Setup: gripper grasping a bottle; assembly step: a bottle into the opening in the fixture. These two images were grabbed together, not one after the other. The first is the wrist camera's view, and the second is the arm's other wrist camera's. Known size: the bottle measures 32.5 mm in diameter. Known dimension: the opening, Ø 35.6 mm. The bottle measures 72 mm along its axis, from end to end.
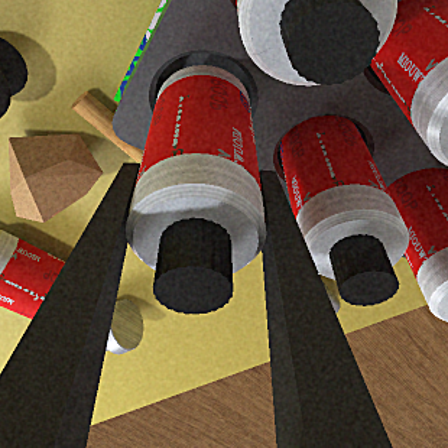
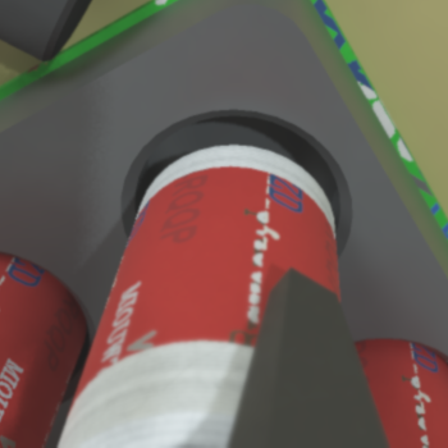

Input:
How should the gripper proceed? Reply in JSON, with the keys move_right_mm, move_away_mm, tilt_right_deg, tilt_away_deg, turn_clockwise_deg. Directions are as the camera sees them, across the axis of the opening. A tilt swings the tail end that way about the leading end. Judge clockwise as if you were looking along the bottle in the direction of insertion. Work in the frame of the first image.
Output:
{"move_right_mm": 0.0, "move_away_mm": 0.4, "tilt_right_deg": 0, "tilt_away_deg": 1, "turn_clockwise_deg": 0}
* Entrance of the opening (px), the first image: (203, 100)
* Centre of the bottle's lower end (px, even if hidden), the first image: (203, 103)
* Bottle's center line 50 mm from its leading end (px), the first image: (197, 210)
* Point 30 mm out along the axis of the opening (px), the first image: (200, 153)
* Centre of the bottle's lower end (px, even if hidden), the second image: (237, 226)
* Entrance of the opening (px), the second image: (237, 215)
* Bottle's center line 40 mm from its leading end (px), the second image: (215, 402)
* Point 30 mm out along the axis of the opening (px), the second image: (220, 329)
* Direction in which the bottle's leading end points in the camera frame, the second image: [-0.03, -0.45, 0.89]
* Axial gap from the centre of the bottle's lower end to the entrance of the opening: 0.003 m
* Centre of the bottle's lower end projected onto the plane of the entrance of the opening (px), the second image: (239, 216)
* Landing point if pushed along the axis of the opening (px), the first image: (203, 99)
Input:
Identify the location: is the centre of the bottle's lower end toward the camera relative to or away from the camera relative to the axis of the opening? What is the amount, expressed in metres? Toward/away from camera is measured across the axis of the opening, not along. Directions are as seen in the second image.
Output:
0.000 m
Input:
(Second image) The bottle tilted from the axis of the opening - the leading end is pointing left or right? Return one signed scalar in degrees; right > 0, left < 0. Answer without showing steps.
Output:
0
